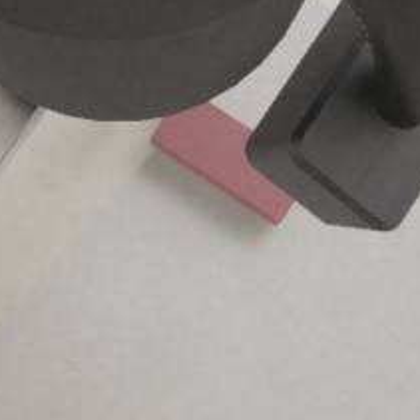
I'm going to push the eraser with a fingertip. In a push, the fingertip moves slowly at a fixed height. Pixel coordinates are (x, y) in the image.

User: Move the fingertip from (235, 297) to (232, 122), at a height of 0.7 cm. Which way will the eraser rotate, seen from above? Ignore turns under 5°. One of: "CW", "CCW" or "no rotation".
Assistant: CCW
